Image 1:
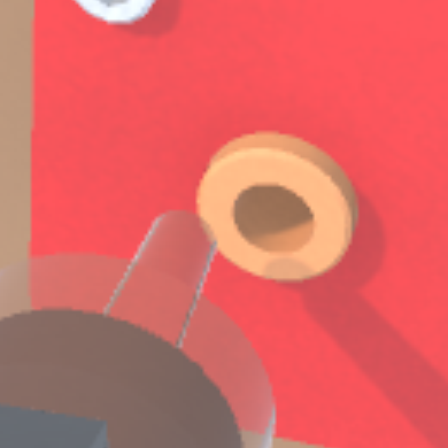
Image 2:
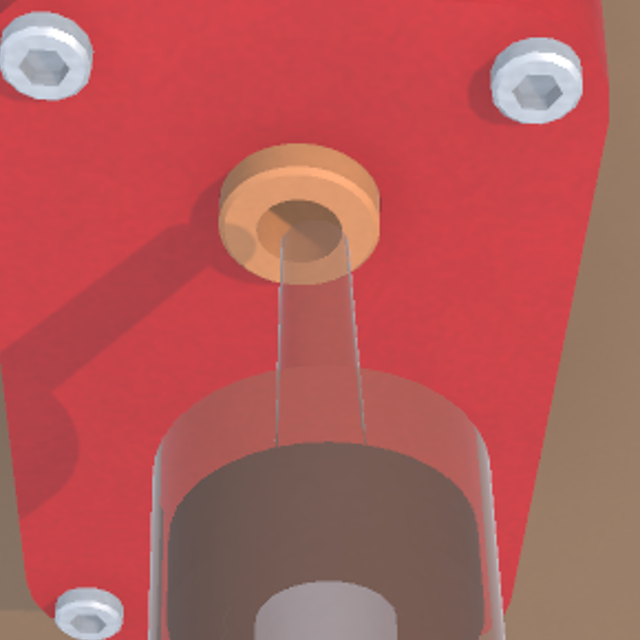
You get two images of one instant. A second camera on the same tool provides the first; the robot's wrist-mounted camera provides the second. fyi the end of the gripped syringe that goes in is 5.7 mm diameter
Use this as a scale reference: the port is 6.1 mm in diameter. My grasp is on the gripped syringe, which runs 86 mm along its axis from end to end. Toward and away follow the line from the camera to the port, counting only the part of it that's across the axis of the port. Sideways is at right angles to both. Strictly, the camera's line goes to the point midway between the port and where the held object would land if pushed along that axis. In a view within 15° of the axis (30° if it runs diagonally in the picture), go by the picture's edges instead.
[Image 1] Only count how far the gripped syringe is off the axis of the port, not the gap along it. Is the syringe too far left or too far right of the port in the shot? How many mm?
Left, 5 mm
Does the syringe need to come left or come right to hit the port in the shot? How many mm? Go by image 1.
Right, 5 mm
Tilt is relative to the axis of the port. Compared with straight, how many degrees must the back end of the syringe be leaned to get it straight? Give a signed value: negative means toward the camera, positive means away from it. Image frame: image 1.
+2°
